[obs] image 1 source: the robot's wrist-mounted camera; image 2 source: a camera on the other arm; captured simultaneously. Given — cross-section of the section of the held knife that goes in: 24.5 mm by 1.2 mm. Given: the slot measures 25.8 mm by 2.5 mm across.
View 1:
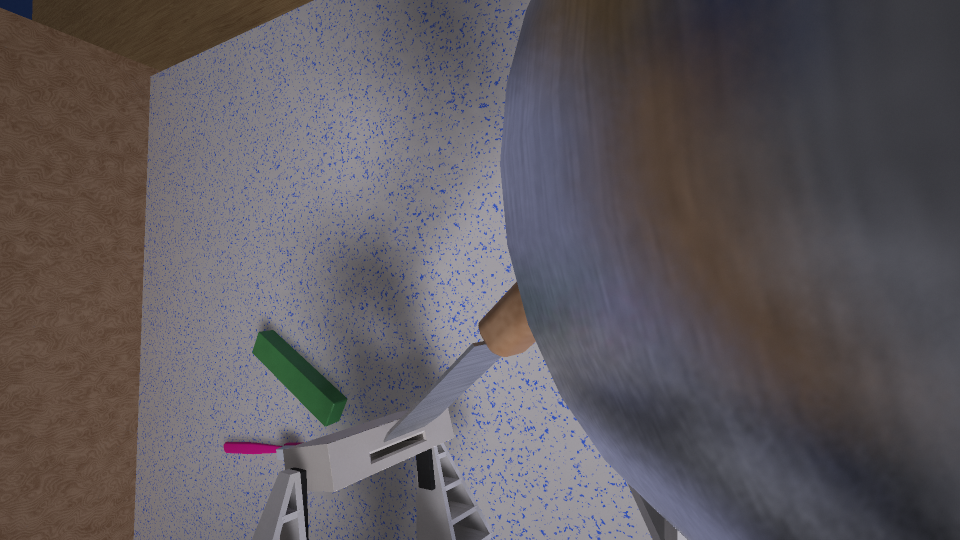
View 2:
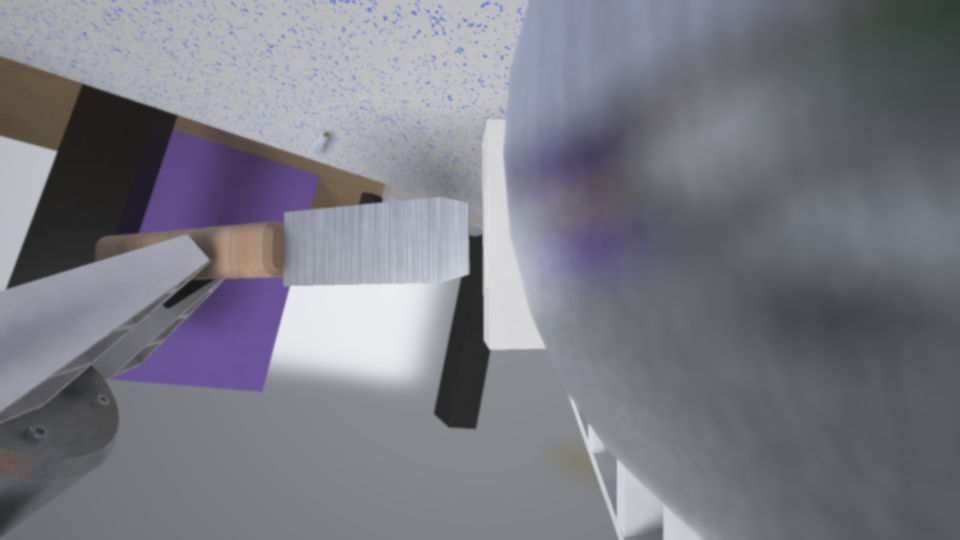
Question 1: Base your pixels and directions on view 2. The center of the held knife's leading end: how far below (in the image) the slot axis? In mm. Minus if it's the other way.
0.3
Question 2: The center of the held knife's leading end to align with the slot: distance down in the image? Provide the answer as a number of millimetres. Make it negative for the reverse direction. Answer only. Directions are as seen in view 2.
-0.3
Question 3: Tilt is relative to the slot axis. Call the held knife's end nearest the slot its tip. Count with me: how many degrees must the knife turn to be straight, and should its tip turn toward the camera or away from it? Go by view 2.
21.9 degrees, away from the camera.
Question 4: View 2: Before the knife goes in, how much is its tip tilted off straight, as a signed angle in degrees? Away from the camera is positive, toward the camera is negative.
-21.9°
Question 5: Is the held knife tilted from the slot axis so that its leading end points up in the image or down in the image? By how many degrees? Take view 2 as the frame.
Up, 3.3°
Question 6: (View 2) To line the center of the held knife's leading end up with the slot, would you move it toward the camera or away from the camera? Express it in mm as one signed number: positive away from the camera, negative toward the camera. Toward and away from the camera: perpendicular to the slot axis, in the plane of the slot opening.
-4.4
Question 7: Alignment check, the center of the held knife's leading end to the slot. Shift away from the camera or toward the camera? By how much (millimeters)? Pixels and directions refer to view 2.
Toward, 4.4 mm
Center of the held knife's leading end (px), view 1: (404, 433)
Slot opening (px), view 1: (399, 446)
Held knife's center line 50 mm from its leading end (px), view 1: (474, 364)
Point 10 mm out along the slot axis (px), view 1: (414, 444)
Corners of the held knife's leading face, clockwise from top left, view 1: (383, 440), (423, 425), (423, 426), (384, 442)
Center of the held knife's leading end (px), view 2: (468, 238)
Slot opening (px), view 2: (486, 237)
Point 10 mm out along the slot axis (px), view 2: (448, 237)
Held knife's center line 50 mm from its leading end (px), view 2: (320, 247)
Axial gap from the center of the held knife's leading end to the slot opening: 4.5 mm
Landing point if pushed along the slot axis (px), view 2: (484, 238)
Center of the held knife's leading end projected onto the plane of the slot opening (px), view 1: (398, 434)
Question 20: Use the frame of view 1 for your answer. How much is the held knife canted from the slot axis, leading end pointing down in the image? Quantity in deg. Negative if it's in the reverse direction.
21.5
